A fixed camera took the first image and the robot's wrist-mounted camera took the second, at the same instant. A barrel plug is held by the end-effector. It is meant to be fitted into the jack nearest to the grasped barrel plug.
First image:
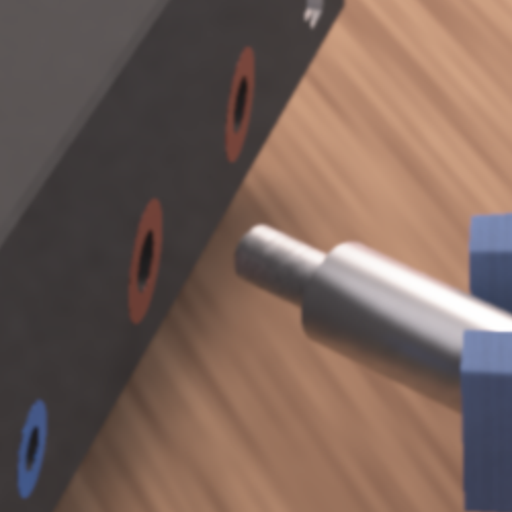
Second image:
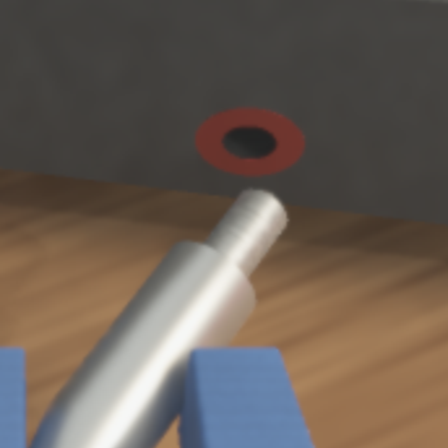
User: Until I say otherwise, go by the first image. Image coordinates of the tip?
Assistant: (248, 250)
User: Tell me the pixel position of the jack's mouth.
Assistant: (145, 261)
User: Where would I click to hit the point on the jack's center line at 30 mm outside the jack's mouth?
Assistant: (461, 310)
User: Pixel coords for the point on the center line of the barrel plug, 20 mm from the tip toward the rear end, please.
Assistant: (412, 329)
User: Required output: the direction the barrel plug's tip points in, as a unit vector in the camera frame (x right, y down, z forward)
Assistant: [-0.69, -0.40, 0.60]
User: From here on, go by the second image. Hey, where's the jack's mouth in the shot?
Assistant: (249, 142)
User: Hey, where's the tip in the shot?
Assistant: (267, 204)
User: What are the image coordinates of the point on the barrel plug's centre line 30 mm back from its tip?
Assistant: (102, 425)
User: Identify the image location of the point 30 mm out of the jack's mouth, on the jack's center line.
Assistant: (242, 394)
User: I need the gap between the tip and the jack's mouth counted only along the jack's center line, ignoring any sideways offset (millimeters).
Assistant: 9.4 mm
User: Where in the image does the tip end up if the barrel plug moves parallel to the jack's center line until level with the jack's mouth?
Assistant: (268, 134)
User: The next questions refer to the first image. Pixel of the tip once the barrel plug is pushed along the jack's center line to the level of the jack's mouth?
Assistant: (151, 235)
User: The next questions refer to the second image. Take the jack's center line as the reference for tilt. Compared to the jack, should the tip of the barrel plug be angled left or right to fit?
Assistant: Left.
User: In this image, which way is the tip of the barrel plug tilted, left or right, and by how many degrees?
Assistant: Right, 29 degrees
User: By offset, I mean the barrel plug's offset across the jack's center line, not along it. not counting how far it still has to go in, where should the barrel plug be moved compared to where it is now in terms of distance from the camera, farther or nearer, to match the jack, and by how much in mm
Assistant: farther, 1.6 mm
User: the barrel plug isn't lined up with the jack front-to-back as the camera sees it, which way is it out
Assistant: forward, toward the camera
